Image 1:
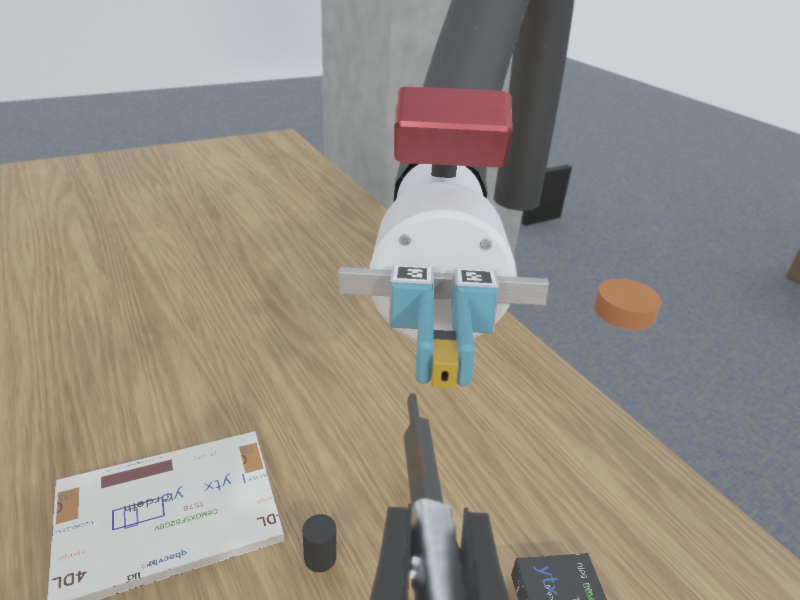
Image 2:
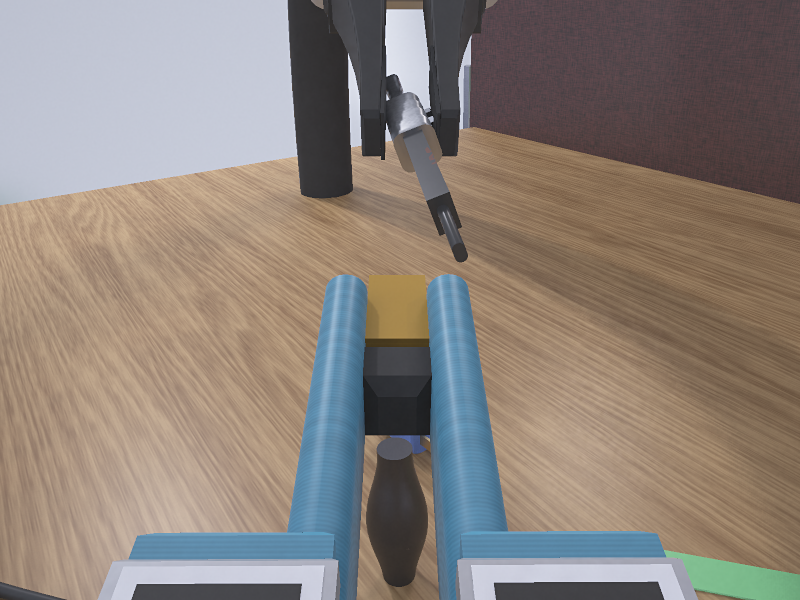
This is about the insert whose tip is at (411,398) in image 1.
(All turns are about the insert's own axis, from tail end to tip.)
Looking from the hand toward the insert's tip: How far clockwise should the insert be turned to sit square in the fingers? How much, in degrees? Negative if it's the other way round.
-20

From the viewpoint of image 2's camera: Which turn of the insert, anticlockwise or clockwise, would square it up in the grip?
clockwise
